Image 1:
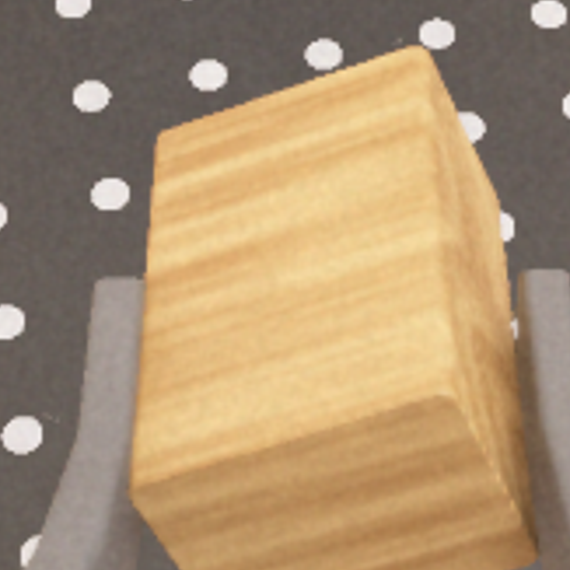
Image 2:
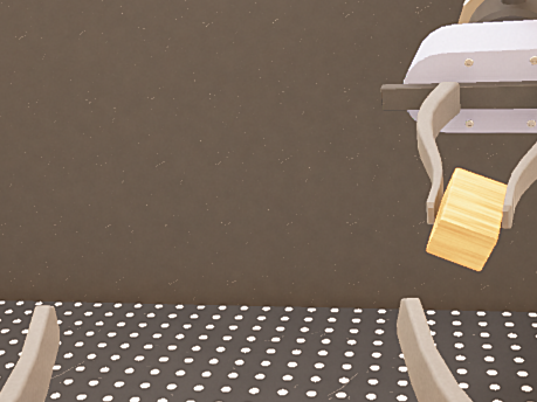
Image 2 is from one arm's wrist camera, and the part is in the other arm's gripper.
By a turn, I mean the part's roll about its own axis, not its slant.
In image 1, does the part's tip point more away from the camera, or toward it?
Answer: Away

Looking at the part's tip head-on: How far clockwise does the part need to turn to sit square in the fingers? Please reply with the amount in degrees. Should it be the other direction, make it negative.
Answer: -21.7
